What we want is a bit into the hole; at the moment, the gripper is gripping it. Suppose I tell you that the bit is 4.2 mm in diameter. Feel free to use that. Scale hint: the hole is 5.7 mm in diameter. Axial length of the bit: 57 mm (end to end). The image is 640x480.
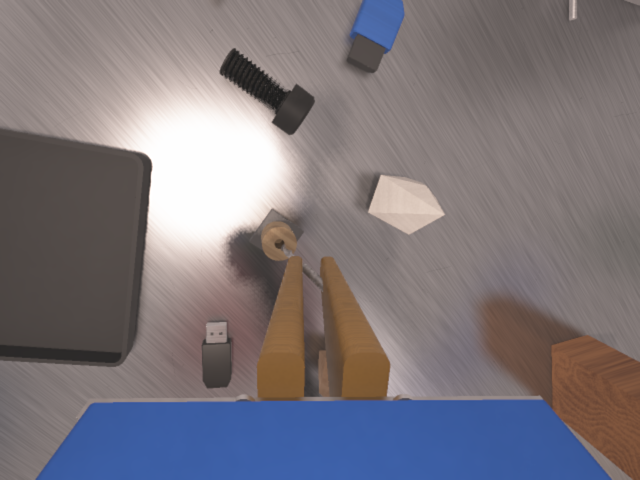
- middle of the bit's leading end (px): [282, 247]
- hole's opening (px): [279, 244]
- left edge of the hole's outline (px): [274, 244]
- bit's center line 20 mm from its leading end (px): [295, 259]
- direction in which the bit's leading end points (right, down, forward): [-0.42, -0.30, 0.86]
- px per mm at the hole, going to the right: 1.8
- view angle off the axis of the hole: 14°
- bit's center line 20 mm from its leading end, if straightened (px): [286, 256]
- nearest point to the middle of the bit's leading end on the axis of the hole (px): [279, 244]
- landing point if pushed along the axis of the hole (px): [282, 247]

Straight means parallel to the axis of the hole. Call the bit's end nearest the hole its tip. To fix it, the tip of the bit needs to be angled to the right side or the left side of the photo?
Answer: It needs to be angled to the right side.

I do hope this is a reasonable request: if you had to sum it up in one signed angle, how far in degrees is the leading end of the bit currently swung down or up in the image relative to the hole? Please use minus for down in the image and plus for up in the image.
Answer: +6°

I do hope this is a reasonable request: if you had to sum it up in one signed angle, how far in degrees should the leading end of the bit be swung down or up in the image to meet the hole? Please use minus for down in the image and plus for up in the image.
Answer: -6°

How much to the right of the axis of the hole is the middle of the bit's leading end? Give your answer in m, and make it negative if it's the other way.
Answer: 0.0018

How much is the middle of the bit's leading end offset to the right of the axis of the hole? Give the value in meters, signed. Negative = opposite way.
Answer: 0.0018

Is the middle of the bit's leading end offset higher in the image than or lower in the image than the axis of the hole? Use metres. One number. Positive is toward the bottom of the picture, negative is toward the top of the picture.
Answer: 0.0019

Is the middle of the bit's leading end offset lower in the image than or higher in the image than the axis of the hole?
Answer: lower
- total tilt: 15°
